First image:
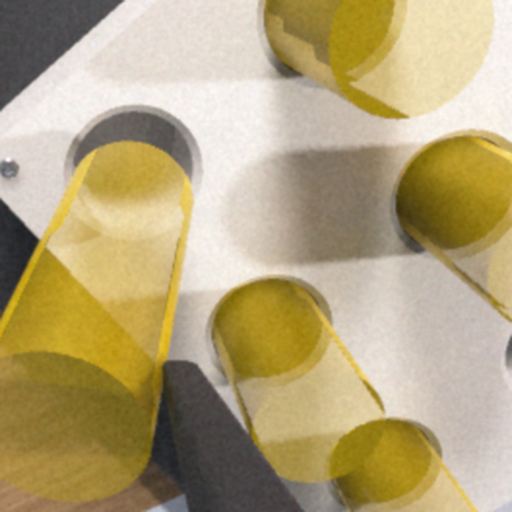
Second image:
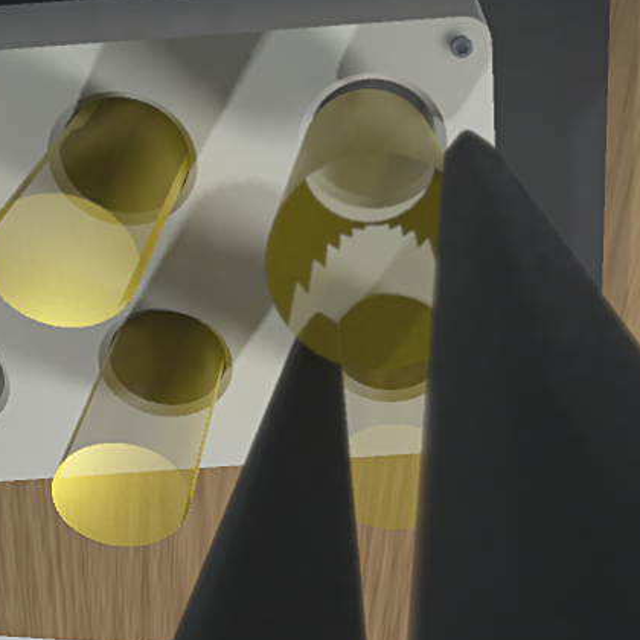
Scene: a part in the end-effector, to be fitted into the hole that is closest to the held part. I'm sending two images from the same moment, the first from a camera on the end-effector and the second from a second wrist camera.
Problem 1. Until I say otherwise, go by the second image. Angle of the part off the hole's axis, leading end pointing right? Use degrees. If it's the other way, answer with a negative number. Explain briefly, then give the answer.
Leading end at (368, 155)
50 mm back along its center line: (374, 225)
If it were straight, that would be at (365, 320)
The difference has a component of 7.7 px right
At about 7.96 px/mm, that's 7.7 / 7.96 = 1.0 mm
Its tail end leans asin(1.0 / 50) = 1° that way, so its leading end points left
=> -1
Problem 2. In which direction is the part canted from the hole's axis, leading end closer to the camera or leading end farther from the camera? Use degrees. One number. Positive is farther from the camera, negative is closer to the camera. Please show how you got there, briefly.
If it were straight, the part would be seen about 25° from end-on
It's seen about 10° from end-on
Its tail end leans 25 - 10 = 15° closer to the camera, so its leading end points farther from the camera
=> 15
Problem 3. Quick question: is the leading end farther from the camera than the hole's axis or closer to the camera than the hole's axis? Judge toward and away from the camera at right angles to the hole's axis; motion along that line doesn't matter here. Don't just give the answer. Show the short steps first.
The second image: leading end at (368, 155), hole at (372, 143)
The first image: leading end at (131, 198), hole at (133, 174)
Let g be the gap along the axis, d the offset away from the second image's camera, and s the offset to the right in the second image
s ≈ -0.7 mm
In the second image it looks 2.2 mm out along the axis: 0.41 g + 0.91 d = 2.2
In the first image it looks -1.8 mm across the axis (right is positive): 0.96 d - 0.29 s = -1.8
Solving: g = 10.0 mm, d = -2.1 mm
=> Closer
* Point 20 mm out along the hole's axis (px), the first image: (143, 206)
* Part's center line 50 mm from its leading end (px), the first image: (80, 353)
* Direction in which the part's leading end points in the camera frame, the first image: [0.20, -0.51, 0.83]
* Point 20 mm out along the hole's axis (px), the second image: (372, 191)
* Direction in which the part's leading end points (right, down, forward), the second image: [-0.04, -0.15, 0.99]
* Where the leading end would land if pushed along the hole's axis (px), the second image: (369, 132)
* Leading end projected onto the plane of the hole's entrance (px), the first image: (126, 183)
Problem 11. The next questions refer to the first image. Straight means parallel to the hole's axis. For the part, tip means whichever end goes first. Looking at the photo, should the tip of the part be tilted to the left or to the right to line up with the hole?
To the left.
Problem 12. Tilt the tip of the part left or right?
Left
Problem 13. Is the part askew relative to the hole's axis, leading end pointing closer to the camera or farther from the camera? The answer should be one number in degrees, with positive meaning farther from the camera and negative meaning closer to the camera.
-4
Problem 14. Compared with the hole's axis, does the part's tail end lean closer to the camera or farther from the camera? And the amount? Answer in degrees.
Farther, 4°
